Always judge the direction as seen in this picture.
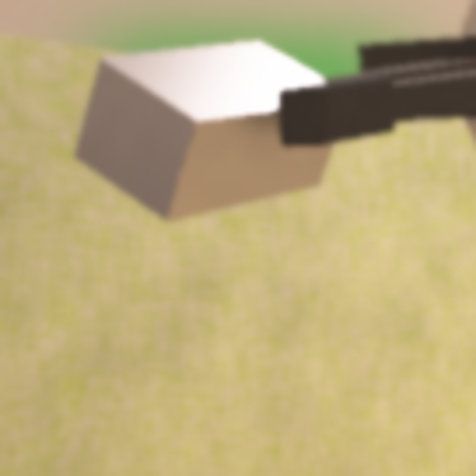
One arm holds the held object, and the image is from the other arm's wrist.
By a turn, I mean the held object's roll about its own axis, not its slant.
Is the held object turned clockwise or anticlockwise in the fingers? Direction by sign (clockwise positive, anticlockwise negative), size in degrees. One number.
28.6
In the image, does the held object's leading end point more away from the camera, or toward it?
toward
